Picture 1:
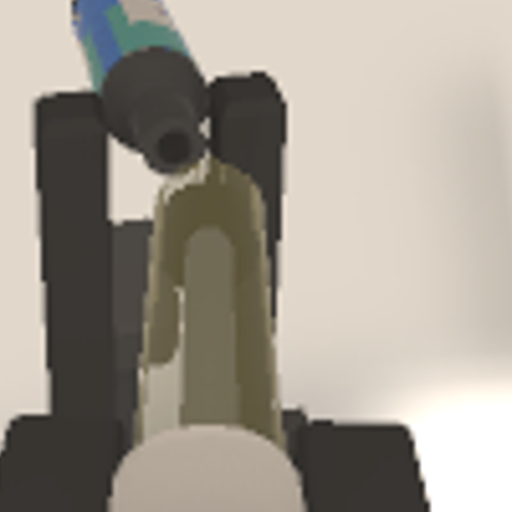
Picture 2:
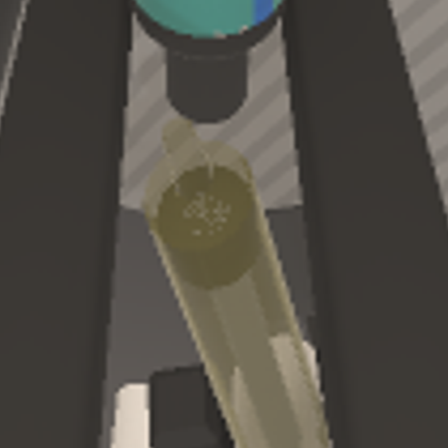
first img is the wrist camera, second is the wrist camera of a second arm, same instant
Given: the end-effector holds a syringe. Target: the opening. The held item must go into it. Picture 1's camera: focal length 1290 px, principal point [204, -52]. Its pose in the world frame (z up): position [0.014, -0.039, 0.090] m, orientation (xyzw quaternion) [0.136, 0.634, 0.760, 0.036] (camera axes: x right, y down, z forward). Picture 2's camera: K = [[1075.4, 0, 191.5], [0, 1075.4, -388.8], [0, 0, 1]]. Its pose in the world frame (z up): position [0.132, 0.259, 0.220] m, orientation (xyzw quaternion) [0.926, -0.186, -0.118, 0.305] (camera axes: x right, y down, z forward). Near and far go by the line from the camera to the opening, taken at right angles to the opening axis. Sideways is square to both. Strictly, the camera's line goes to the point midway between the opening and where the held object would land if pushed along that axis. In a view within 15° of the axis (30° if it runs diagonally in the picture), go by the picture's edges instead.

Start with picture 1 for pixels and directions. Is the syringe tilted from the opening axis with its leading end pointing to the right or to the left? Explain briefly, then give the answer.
Leading end at [208, 169]
50 mm back along its center line: [209, 363]
If it were straight, that would be at [299, 362]
The difference has a component of 83.2 px to the left
At about 8.94 px/mm, that's 83.2 / 8.94 = 9.3 mm
Its tail end leans asin(9.3 / 50) = 11° that way, so its leading end points to the right
Answer: right
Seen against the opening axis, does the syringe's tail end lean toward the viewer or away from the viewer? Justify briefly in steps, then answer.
Leading end at [208, 169]
50 mm back along its center line: [209, 363]
If it were straight, that would be at [299, 362]
The difference has a component of 32.8 px toward the viewer
At about 7.47 px/mm, that's 32.8 / 7.47 = 4.4 mm
Its tail end leans asin(4.4 / 50) = 5° that way, so its leading end points away from the viewer
Answer: toward
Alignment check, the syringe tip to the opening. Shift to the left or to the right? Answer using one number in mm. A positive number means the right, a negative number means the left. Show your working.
Leading end at [208, 169], opening at [174, 147]
Gap along the axis ≈ 8.6 mm
Pushed straight in, it lands at [197, 145]
Its miss has a component of 21.6 px to the right
Scale that way ≈ 6.46 px/mm
Offset = 21.6 / 6.46 = 3.3 mm
Answer: -3.3
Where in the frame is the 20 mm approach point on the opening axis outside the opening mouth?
[200, 207]
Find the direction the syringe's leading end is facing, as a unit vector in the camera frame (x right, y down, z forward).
[0.00, -0.27, 0.96]
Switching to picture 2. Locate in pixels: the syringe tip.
[178, 132]
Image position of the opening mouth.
[206, 87]
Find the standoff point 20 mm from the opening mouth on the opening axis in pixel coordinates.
[205, 186]
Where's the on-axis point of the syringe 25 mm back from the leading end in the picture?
[216, 242]
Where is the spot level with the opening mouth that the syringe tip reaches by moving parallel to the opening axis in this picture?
[177, 88]
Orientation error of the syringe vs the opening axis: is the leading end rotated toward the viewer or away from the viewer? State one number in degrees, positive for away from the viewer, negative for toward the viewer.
-1
